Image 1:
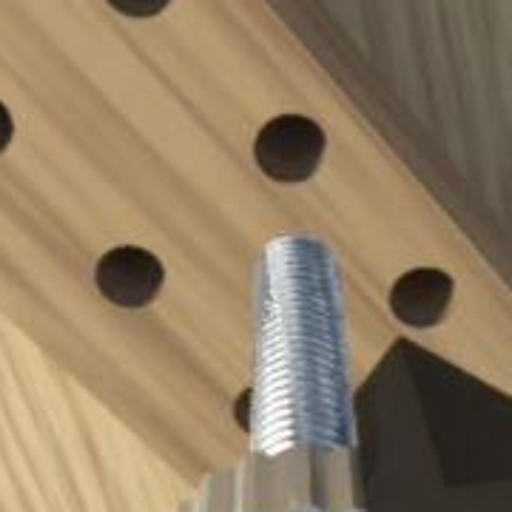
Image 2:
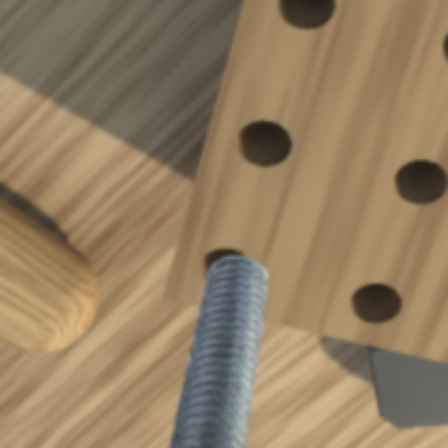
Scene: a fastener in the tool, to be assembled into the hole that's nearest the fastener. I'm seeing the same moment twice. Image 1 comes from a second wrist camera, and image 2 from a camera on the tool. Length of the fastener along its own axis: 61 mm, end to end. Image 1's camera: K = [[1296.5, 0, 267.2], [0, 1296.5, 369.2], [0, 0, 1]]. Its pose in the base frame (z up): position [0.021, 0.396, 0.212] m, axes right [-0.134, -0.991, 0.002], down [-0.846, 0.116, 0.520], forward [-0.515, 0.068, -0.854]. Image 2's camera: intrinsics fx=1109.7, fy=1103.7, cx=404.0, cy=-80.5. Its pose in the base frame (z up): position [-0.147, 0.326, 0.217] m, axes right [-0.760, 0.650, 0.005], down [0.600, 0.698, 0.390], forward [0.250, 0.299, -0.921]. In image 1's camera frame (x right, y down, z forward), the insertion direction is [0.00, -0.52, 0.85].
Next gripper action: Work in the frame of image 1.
It's lined up and straight, so guide it straight in.
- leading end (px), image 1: (296, 268)
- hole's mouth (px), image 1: (290, 149)
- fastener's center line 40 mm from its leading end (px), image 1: (303, 470)
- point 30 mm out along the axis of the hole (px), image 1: (294, 241)
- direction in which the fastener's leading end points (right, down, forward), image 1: [0.00, -0.53, 0.85]
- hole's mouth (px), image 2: (264, 143)
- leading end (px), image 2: (238, 277)
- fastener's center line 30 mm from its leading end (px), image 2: (210, 429)
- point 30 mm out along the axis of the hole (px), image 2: (244, 247)
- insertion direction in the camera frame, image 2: [-0.01, -0.39, 0.92]
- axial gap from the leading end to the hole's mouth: 37 mm
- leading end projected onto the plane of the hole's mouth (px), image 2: (264, 143)
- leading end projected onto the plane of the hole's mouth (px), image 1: (290, 149)
